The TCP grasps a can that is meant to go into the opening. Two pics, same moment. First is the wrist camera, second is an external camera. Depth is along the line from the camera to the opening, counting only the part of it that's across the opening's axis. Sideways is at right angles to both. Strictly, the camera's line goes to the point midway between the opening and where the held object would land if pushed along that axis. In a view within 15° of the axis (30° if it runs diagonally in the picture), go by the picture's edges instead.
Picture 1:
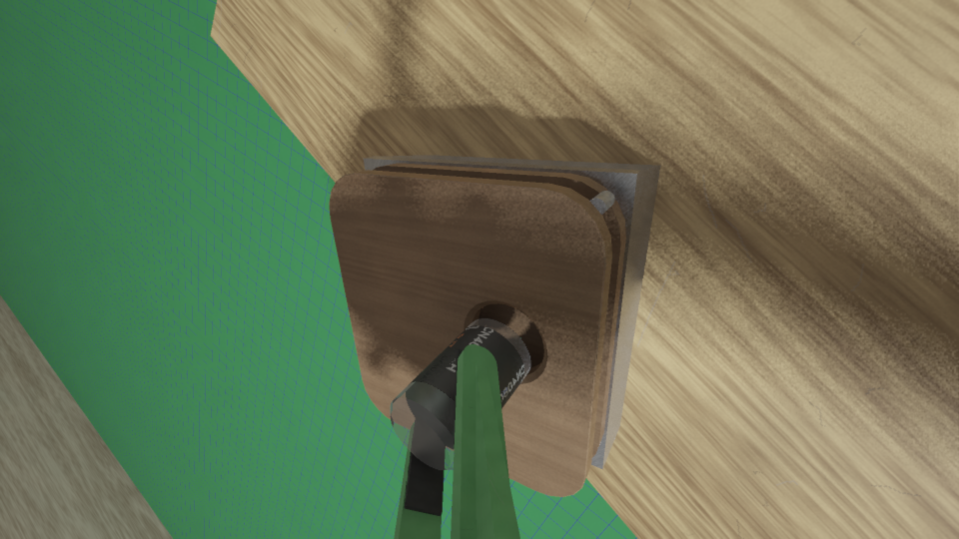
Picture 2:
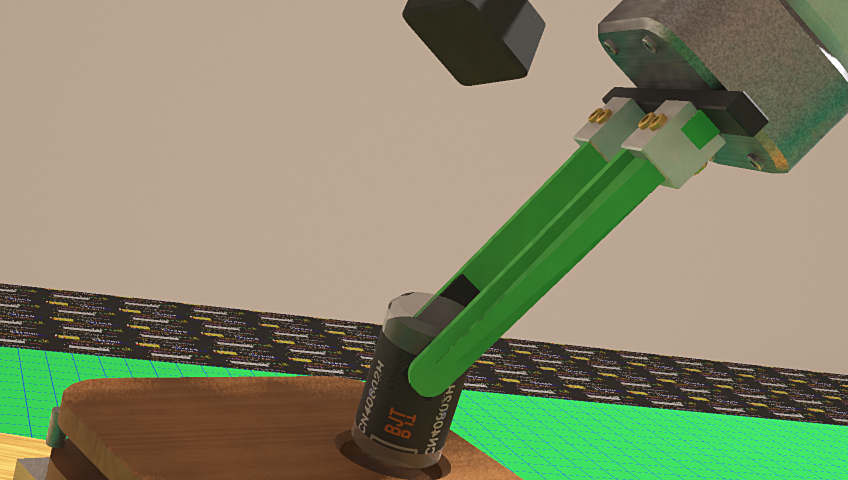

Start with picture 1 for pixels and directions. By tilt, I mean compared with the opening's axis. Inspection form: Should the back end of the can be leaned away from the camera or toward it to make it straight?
The back end should be leaned 8° toward the camera.
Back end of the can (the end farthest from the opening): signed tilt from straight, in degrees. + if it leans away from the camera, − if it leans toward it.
8°
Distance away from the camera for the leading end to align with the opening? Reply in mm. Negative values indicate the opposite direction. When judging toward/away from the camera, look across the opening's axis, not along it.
-0.1
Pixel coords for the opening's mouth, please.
[503, 343]
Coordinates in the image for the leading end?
[500, 346]
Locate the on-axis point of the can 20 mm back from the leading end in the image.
[466, 385]
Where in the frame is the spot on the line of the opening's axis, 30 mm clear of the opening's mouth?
[452, 397]
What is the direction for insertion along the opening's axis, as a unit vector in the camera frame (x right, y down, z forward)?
[0.52, -0.36, 0.77]
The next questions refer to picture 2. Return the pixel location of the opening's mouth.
[393, 453]
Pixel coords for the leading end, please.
[394, 448]
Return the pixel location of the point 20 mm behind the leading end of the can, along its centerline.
[414, 383]
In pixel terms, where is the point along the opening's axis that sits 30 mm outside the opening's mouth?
[420, 349]
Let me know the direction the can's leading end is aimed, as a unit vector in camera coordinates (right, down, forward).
[-0.27, 0.90, 0.33]
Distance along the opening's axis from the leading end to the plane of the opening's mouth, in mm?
1.5 mm
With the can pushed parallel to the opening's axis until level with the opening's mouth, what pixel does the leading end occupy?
[392, 454]
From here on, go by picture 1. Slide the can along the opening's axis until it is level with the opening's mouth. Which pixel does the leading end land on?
[503, 343]
